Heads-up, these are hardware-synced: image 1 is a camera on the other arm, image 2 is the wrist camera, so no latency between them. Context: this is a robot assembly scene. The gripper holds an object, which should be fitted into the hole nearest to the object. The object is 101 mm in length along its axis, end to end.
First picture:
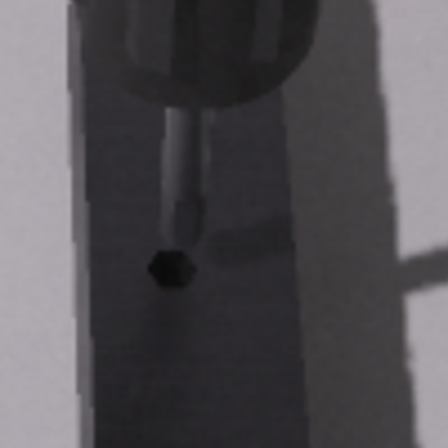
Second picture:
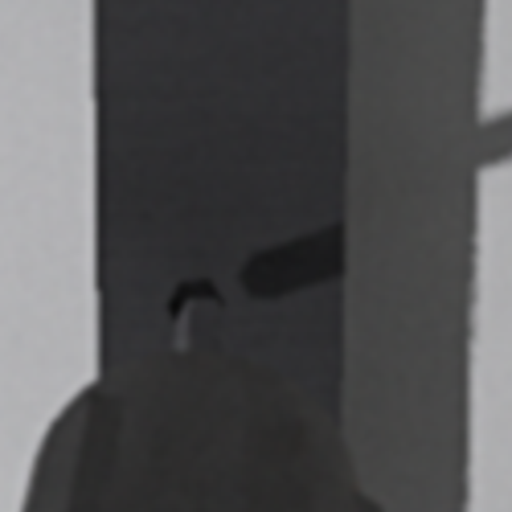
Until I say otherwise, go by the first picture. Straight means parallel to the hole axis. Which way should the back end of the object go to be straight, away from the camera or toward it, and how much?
Away from the camera, 3 degrees.
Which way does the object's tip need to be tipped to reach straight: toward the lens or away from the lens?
Toward the lens, by 3°.
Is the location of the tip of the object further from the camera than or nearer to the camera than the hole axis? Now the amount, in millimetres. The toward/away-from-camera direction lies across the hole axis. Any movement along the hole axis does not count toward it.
0 mm
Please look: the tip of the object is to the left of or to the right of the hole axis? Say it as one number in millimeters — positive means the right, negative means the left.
0
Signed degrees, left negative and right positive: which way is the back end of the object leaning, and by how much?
-3°
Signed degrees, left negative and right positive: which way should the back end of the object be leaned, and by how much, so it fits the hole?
+3°
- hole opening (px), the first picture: (172, 269)
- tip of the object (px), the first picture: (181, 232)
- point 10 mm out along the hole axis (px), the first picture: (181, 217)
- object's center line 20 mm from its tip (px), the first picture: (188, 129)
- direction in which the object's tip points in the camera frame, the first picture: [0.09, 0.51, 0.85]
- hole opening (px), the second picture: (195, 305)
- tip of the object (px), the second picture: (203, 320)
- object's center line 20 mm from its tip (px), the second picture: (199, 401)
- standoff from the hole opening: 7 mm
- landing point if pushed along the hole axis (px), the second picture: (199, 301)
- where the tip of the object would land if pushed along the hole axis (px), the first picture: (175, 266)
